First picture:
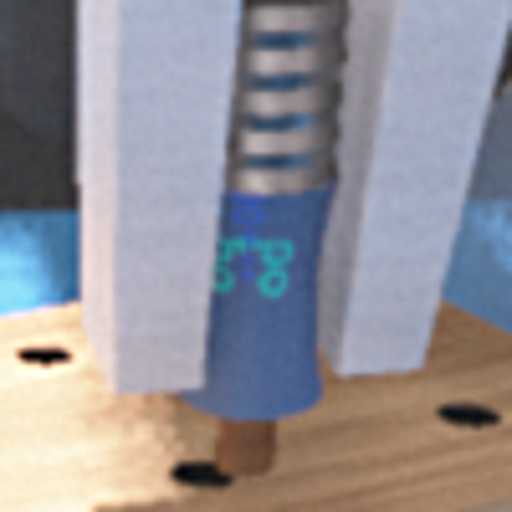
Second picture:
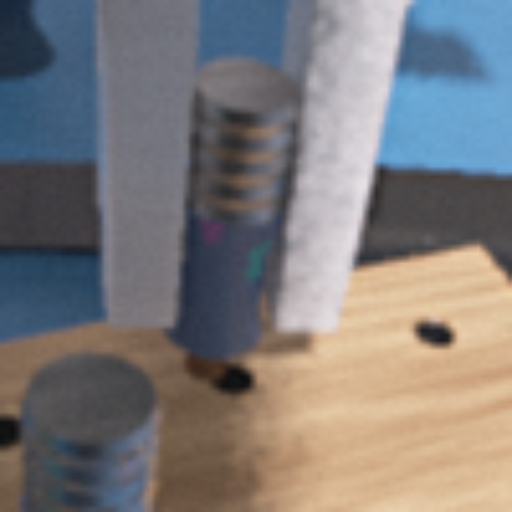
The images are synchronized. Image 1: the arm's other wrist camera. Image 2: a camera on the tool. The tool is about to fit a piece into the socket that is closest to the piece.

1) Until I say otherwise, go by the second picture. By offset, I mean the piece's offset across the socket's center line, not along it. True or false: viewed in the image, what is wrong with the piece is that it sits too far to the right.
False

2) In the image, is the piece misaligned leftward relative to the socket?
Yes

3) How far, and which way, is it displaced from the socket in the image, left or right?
3.3 mm left

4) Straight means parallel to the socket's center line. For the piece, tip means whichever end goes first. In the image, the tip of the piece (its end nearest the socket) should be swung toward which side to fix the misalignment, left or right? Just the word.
right
